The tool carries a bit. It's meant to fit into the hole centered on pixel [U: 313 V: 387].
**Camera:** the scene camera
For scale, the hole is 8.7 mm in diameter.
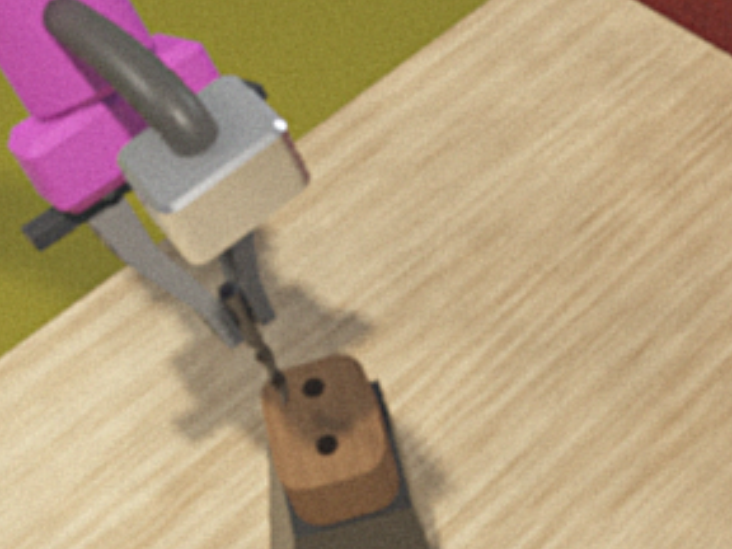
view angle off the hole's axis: 33 deg
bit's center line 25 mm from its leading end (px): (265, 361)
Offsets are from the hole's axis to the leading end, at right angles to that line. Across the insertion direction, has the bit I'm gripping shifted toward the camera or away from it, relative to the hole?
It has shifted toward the camera.
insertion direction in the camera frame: [0.29, 0.60, 0.75]
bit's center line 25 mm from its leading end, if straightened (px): (267, 359)
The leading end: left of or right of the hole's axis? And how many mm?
10.5 mm left
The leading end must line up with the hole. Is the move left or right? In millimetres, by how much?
10.5 mm right
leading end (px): (284, 396)
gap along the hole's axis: 9.7 mm
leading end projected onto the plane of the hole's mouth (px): (291, 409)
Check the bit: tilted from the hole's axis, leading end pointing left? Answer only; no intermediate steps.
no
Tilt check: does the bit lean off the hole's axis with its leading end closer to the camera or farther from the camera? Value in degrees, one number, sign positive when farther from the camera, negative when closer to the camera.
0
